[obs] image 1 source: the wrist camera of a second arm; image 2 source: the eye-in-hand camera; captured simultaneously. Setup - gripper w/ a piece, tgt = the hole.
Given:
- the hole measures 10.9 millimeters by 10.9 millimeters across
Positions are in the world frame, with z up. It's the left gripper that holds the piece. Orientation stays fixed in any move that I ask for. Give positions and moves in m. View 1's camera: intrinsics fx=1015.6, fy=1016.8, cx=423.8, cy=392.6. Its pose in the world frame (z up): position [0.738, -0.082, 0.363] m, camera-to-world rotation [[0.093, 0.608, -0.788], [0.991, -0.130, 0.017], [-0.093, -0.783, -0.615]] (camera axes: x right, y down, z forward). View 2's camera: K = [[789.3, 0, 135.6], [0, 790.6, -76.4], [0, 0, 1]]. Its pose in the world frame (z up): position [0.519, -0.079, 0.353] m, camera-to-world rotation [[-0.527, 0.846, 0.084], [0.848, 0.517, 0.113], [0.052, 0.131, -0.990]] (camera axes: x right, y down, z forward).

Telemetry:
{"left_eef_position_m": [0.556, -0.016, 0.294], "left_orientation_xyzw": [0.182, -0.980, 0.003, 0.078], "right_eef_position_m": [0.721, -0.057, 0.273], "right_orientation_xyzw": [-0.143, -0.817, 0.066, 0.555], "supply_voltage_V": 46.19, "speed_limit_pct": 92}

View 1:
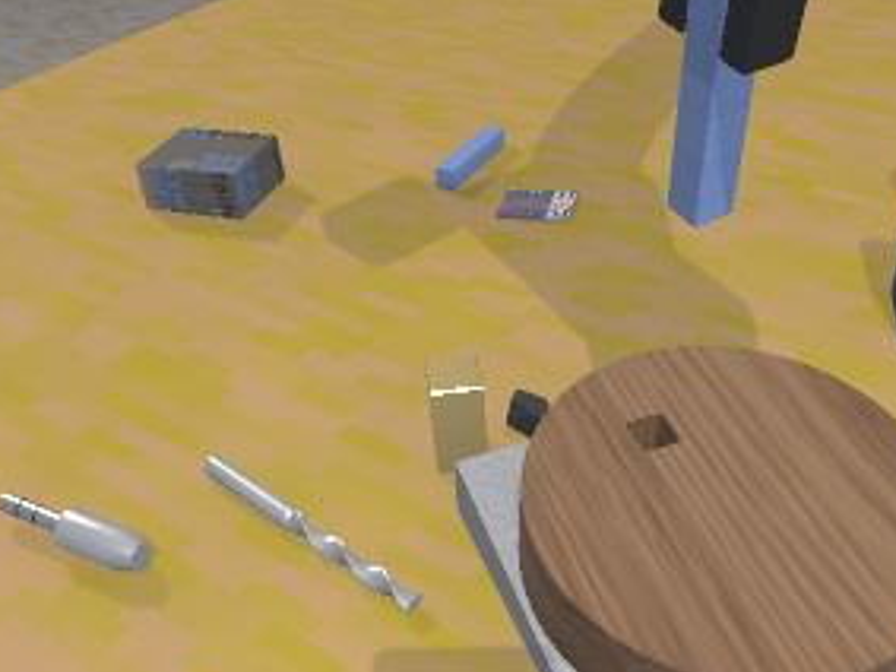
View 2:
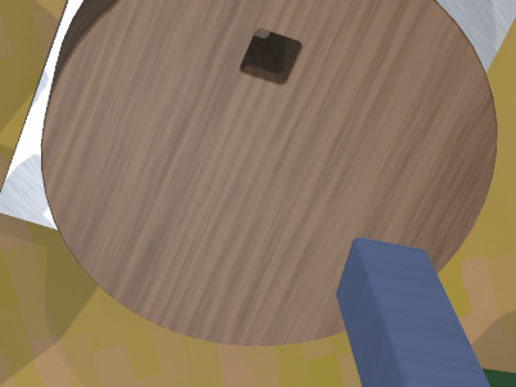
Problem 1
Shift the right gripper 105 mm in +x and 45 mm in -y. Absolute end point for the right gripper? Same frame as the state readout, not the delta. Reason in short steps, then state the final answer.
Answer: Now at [0.721, -0.057, 0.273]
Move by [0.105, -0.045, 0.000]
x: 0.721 + 0.105 = 0.826
y: -0.057 - 0.045 = -0.102
z: 0.273 + 0.000 = 0.273
So: [0.826, -0.102, 0.273]

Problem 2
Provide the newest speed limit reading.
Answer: 92%
